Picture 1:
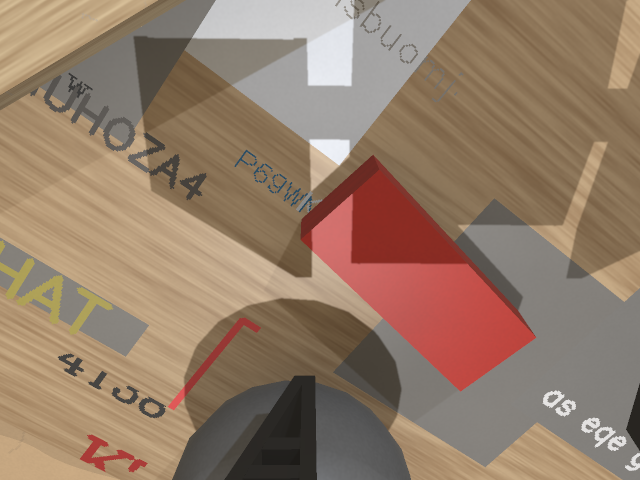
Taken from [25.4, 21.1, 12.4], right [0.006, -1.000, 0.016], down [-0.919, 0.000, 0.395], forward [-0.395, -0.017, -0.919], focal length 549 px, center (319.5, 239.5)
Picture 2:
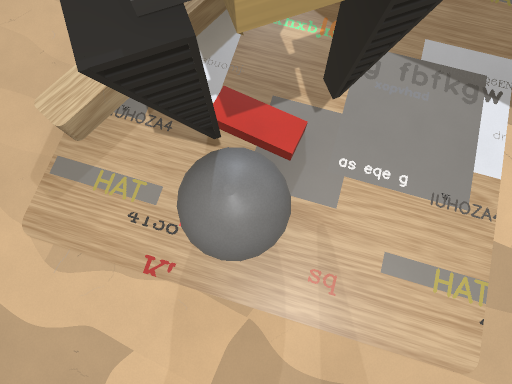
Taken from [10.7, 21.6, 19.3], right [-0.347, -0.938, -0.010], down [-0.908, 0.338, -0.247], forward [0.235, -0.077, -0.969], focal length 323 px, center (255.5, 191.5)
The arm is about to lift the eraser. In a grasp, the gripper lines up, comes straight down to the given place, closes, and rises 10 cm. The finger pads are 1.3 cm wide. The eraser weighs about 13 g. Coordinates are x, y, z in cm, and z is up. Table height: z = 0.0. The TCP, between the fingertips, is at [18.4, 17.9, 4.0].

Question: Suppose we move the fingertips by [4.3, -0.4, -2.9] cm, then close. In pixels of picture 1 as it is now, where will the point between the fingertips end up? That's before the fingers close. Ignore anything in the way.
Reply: [478, 146]

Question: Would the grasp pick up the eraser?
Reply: No.

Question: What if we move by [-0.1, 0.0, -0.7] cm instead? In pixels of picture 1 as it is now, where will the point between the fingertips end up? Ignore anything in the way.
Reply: [464, 381]

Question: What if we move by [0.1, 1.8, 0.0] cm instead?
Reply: [380, 400]
